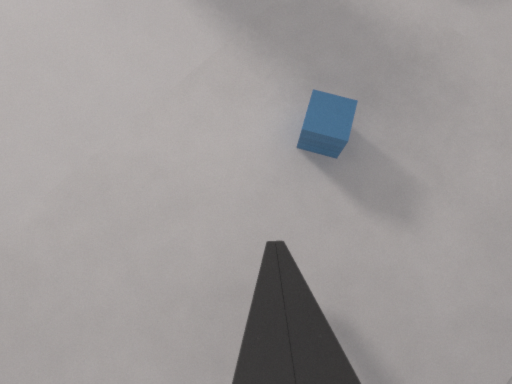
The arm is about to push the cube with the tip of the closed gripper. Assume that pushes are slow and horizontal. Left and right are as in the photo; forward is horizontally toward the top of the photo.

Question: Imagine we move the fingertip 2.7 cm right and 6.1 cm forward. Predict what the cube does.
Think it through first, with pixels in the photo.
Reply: The push goes from (274, 245) to (321, 134).
In the photo, it goes mostly up.
The center of mass is at (325, 125). Projected to the push's height, it's at (328, 119).
The push's line passes through the center of mass.
Pushing up, through the center of mass, slides it with almost no turn.
Answer: It slides along with almost no turn.
